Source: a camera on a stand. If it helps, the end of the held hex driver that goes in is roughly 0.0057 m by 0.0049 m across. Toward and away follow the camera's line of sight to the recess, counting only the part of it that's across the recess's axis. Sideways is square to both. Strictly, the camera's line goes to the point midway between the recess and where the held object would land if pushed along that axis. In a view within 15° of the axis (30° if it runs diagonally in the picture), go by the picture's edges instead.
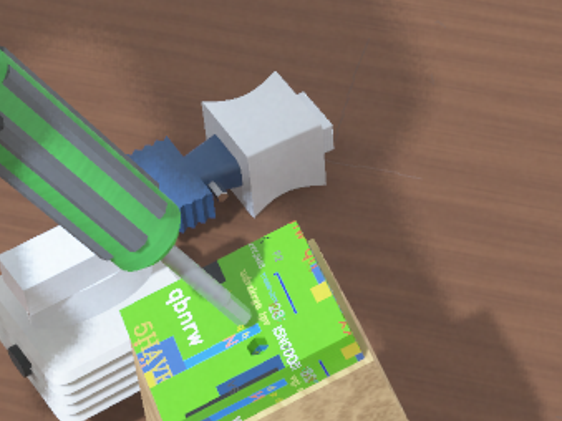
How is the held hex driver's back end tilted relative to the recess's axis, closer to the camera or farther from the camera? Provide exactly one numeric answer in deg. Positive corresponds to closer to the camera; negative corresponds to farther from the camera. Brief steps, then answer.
If it were straight, the held hex driver would be seen about 39° from end-on
It's seen about 52° from end-on
Its back end leans 52 - 39 = 13° farther from the camera, so its tip points closer to the camera
Answer: -13

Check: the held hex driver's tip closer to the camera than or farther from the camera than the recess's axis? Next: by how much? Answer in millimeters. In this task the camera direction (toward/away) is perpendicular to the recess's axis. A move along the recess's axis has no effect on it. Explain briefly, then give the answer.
Tip at (244, 318), recess at (257, 346)
Gap along the axis ≈ 4.0 mm
Pushed straight in, it lands at (249, 326)
Its miss has a component of 21.5 px farther from the camera
Scale that way ≈ 2.84 px/mm
Offset = 21.5 / 2.84 = 7.6 mm
Answer: Farther, 7.6 mm

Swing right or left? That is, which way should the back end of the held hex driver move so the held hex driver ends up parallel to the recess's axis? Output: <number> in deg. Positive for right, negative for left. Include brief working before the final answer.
Tip at (244, 318)
50 mm back along its center line: (126, 218)
If it were straight, that would be at (178, 213)
The difference has a component of 46.2 px left
At about 3.93 px/mm, that's 46.2 / 3.93 = 11.8 mm
Its back end leans asin(11.8 / 50) = 14° that way, so its tip points right
Answer: +14

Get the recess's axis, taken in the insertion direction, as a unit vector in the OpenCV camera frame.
[0.23, 0.53, 0.81]

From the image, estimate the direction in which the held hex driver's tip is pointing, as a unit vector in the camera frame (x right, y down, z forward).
[0.52, 0.51, 0.68]

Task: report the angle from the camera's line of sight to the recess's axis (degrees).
38 degrees
